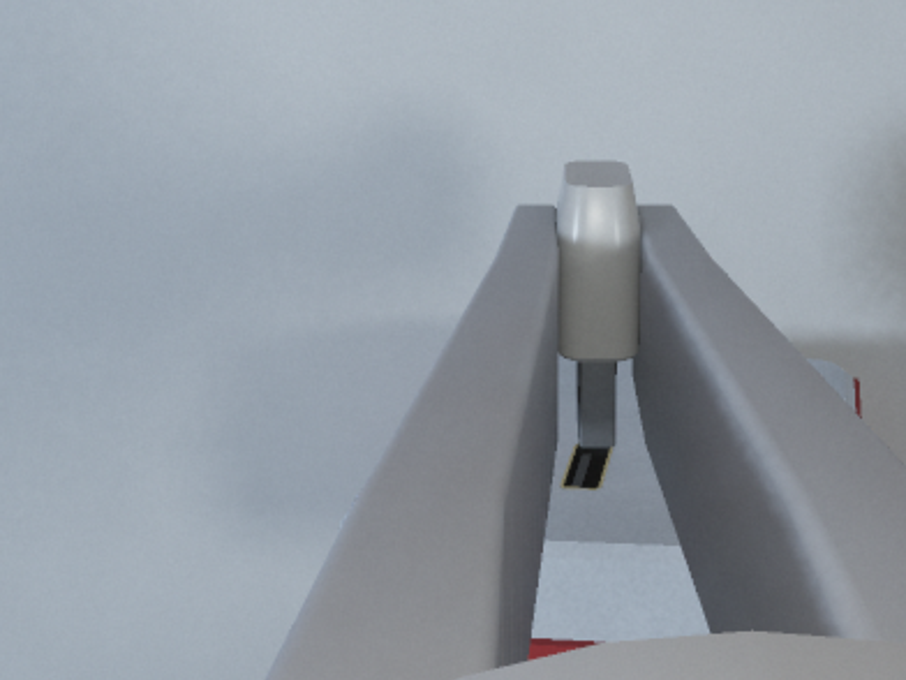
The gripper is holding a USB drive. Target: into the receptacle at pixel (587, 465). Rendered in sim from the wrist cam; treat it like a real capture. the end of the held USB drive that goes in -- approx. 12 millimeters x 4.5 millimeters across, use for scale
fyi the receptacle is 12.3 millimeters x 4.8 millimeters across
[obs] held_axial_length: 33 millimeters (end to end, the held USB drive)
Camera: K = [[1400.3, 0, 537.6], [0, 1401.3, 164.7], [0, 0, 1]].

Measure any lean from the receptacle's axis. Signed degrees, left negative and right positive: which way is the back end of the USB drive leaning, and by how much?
+4°
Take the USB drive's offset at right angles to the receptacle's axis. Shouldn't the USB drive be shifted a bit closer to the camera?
No
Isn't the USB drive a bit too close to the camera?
Yes
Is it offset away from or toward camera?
Toward
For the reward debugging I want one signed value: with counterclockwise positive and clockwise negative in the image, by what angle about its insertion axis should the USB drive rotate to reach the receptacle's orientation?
-11°
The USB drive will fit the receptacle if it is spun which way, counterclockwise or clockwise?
clockwise
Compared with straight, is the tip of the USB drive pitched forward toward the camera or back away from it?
The tip is pitched forward toward the camera.
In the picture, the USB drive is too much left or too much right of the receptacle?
Too much right
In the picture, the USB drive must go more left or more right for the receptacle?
More left
